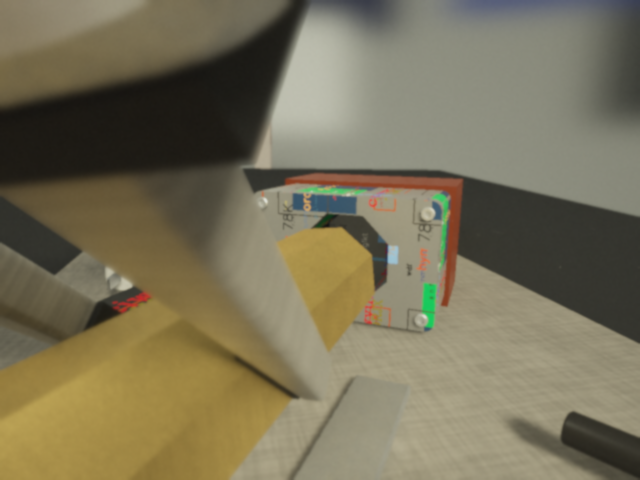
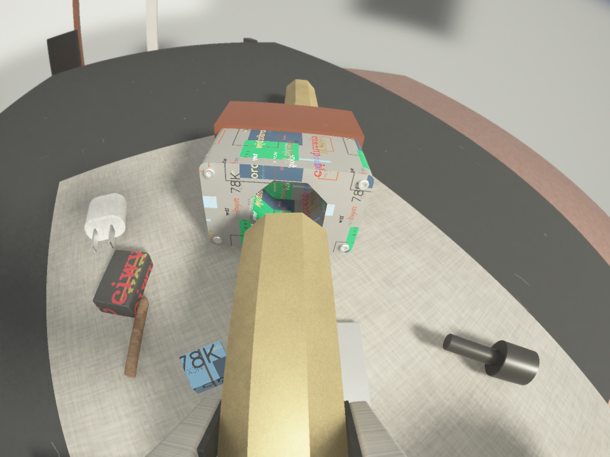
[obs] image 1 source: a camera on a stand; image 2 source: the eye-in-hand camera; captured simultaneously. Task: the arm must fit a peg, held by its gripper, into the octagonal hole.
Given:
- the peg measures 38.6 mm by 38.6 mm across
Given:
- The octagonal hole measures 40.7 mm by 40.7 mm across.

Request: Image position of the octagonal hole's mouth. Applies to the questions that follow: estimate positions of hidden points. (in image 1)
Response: (343, 258)
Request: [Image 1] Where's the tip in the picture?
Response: (328, 273)
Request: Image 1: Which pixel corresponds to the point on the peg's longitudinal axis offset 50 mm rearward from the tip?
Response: (275, 315)
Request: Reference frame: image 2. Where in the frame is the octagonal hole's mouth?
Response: (287, 213)
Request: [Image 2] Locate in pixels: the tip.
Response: (286, 241)
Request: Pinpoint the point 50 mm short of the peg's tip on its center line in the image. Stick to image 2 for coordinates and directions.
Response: (284, 336)
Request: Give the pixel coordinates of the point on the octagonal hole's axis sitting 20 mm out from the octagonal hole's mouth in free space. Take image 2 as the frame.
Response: (286, 239)
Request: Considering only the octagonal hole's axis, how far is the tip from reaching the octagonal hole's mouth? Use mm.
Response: 19.7 mm
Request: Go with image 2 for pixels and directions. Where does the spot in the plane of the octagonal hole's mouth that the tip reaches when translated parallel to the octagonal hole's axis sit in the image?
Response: (287, 215)
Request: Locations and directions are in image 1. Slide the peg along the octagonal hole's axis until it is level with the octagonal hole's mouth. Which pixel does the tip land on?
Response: (343, 262)
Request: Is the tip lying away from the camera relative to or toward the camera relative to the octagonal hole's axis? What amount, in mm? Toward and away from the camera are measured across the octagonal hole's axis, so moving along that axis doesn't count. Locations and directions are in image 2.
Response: Away, 1.5 mm
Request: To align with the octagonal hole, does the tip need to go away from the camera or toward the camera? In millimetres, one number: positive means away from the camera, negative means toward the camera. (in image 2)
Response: -1.5
